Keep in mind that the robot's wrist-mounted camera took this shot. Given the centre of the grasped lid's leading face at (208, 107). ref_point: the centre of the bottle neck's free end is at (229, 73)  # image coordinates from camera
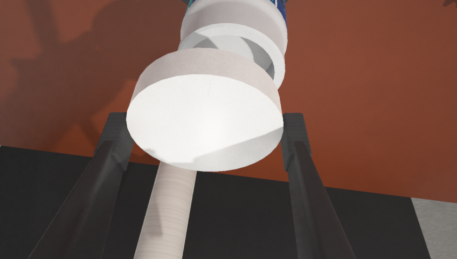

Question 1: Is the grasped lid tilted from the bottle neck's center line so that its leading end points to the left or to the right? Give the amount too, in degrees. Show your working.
Leading end at (208, 107)
10 mm back along its center line: (206, 127)
If it were straight, that would be at (204, 127)
The difference has a component of 2.0 px to the right
At about 2.61 px/mm, that's 2.0 / 2.61 = 0.8 mm
Its back end leans asin(0.8 / 10) = 5° that way, so its leading end points to the left
Answer: Left, 5°
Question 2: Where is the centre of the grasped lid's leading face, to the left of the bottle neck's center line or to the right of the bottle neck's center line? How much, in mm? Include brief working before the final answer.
Leading end at (208, 107), bottle neck at (229, 73)
Gap along the axis ≈ 26.5 mm
Pushed straight on, it lands at (215, 64)
Its miss has a component of 14.8 px to the left
Scale that way ≈ 2.11 px/mm
Offset = 14.8 / 2.11 = 7.0 mm
Answer: Left, 7.0 mm
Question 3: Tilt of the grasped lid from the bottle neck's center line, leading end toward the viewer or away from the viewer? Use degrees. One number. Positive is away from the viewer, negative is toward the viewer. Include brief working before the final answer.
Leading end at (208, 107)
10 mm back along its center line: (206, 127)
If it were straight, that would be at (204, 127)
The difference has a component of 0.8 px toward the viewer
At about 1.51 px/mm, that's 0.8 / 1.51 = 0.5 mm
Its back end leans asin(0.5 / 10) = 3° that way, so its leading end points away from the viewer
Answer: 3
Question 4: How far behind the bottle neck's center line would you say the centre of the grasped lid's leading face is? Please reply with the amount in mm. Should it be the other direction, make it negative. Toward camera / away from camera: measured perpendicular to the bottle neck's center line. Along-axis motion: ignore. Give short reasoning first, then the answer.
Leading end at (208, 107), bottle neck at (229, 73)
Gap along the axis ≈ 26.5 mm
Pushed straight on, it lands at (215, 64)
Its miss has a component of 7.0 px toward the viewer
Scale that way ≈ 1.61 px/mm
Offset = 7.0 / 1.61 = 4.3 mm
Answer: -4.3
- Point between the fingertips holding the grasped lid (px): (207, 122)
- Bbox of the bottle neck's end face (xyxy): [177, 27, 282, 108]
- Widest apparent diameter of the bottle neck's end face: 106 px
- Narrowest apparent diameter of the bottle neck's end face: 80 px
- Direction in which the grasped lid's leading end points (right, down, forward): [0.00, -0.78, 0.63]
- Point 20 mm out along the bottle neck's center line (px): (225, 105)
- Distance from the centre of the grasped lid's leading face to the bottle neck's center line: 8.2 mm
